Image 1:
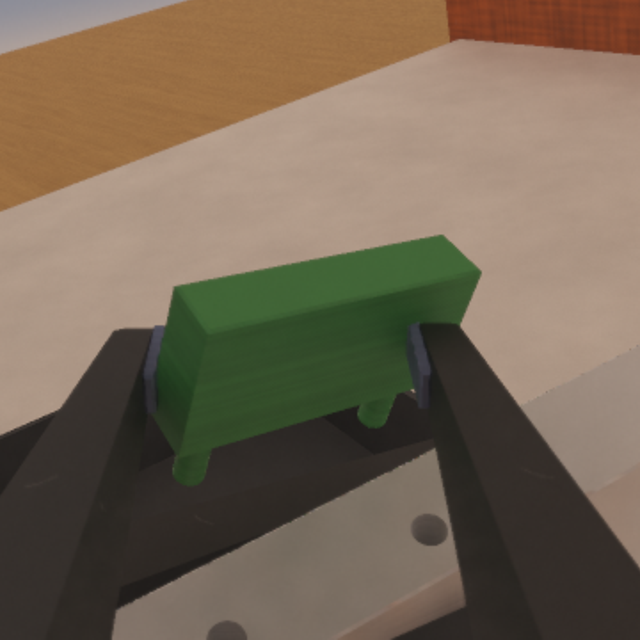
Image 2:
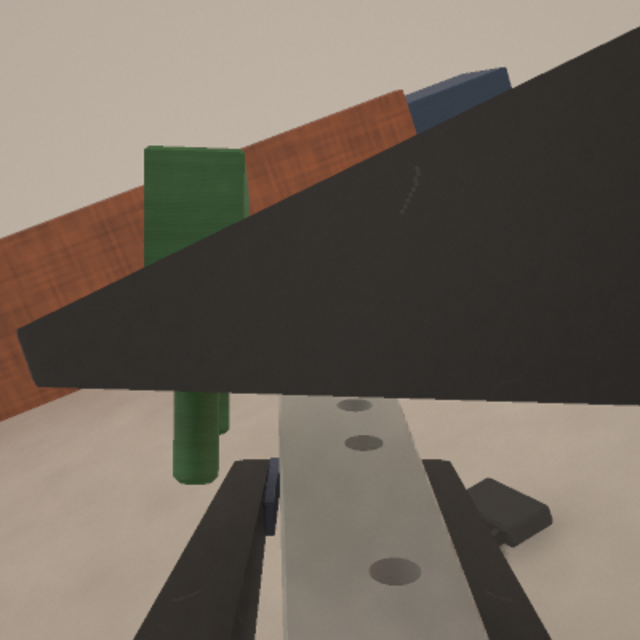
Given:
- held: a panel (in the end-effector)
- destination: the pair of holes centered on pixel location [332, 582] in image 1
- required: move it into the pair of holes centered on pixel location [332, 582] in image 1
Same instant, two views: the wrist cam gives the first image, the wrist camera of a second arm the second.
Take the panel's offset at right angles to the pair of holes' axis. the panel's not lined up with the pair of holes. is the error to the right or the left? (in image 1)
to the left
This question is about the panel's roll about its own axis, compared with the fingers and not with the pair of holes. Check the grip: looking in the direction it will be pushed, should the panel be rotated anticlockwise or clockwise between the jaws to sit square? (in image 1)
It should be rotated clockwise between the jaws.
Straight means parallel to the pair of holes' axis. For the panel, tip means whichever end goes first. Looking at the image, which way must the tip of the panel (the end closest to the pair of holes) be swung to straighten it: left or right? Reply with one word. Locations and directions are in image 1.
right
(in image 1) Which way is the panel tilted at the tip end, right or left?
Left
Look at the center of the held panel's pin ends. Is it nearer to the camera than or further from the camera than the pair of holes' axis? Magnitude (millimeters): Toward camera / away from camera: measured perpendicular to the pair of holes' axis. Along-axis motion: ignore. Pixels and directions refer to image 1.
20 mm further
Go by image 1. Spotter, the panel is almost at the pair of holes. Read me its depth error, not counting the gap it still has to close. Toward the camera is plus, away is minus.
-20 mm
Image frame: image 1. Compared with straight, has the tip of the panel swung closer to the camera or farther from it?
closer
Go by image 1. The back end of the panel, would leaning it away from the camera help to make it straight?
No
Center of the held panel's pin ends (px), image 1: (284, 446)
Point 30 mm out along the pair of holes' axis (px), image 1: (336, 445)
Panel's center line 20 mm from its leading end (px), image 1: (315, 349)
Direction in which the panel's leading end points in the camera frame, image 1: [-0.21, 0.81, 0.54]
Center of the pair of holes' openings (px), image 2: (377, 497)
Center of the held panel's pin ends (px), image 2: (205, 453)
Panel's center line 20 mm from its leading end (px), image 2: (207, 288)
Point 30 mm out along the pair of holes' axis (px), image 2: (379, 251)
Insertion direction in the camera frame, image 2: [0.00, 0.95, 0.32]
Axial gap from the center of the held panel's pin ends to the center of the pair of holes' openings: 5 mm
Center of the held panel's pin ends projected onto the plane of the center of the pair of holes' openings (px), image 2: (207, 488)
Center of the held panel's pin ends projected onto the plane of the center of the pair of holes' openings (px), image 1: (284, 465)
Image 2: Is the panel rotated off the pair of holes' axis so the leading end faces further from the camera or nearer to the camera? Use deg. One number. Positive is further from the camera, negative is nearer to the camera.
-14
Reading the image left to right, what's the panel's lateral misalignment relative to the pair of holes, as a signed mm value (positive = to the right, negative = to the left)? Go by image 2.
-21 mm
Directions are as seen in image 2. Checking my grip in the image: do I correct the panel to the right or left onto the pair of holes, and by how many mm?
Right, 21 mm
